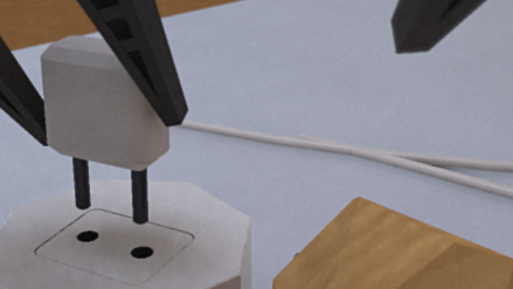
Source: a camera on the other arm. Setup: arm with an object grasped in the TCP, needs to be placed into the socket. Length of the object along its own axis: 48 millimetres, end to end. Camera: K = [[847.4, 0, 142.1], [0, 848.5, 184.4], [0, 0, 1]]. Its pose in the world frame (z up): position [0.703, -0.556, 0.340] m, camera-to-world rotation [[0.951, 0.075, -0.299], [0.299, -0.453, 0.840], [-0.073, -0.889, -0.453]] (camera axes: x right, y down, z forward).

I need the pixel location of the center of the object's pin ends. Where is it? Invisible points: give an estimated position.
[111, 214]
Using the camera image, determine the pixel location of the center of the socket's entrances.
[114, 244]
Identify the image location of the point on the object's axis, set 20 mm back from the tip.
[108, 147]
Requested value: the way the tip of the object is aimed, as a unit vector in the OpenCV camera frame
[0.03, 0.90, 0.43]
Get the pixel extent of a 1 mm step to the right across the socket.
3.5
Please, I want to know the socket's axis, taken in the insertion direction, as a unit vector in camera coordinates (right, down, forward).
[0.07, 0.89, 0.45]
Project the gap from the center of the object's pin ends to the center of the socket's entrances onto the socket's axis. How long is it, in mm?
9 mm
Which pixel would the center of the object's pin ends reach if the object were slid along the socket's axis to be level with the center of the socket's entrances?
[114, 242]
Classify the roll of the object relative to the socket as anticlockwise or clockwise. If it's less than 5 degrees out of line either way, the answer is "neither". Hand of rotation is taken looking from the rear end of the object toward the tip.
neither
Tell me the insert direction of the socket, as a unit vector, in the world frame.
[0.00, 0.00, -1.00]
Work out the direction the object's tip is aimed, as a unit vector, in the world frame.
[-0.03, -0.04, -1.00]
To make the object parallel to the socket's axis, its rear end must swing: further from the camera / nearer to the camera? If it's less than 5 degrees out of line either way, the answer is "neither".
neither
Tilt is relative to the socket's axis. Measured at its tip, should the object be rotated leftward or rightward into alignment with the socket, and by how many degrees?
Rightward, 3°
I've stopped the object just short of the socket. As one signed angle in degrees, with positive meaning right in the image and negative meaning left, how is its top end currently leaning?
3°
